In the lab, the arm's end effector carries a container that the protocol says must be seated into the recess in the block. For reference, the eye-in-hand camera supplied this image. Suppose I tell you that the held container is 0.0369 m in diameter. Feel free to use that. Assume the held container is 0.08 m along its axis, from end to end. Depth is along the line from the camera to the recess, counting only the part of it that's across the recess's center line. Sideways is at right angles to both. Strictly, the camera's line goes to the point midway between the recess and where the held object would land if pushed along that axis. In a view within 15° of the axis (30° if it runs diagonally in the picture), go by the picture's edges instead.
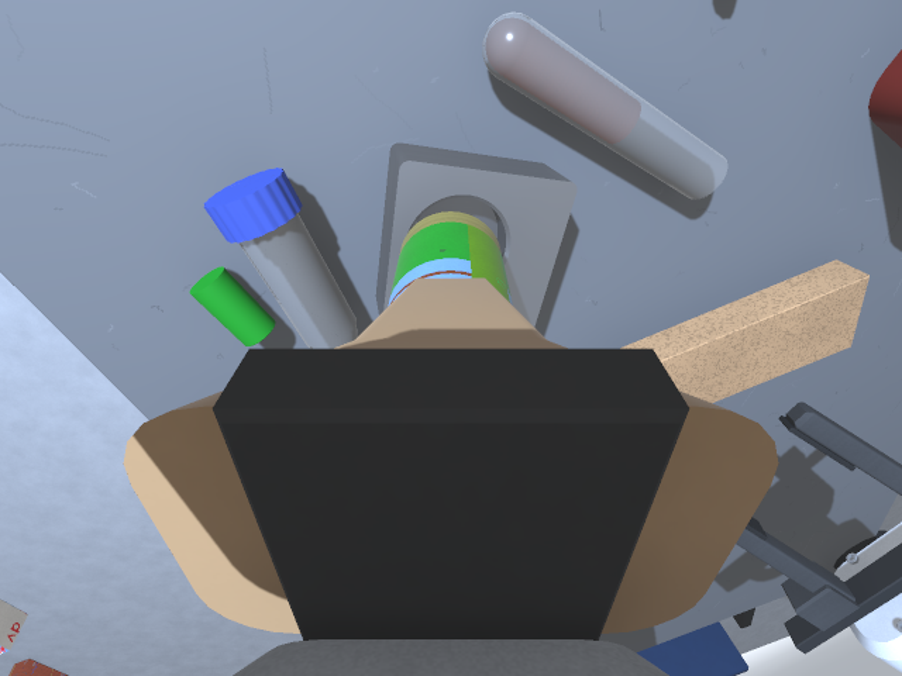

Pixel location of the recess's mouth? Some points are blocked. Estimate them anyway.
(458, 249)
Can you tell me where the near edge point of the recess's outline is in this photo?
(435, 205)
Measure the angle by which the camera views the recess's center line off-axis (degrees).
26.8 degrees
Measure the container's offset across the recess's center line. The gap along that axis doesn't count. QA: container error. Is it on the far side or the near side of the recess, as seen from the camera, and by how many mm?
Near side, 3 mm
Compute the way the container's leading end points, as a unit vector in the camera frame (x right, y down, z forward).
[0.00, -0.56, 0.83]
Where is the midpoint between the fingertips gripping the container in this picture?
(451, 356)
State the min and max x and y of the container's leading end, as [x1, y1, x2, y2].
[405, 215, 495, 298]
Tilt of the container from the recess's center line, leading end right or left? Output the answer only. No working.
Right
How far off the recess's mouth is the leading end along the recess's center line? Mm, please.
9 mm
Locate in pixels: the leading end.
(450, 258)
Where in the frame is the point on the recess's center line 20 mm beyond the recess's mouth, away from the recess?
(471, 272)
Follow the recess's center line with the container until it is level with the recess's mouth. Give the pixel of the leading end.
(445, 249)
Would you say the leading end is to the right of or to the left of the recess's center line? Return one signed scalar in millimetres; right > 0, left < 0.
-4
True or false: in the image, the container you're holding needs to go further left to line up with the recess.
False
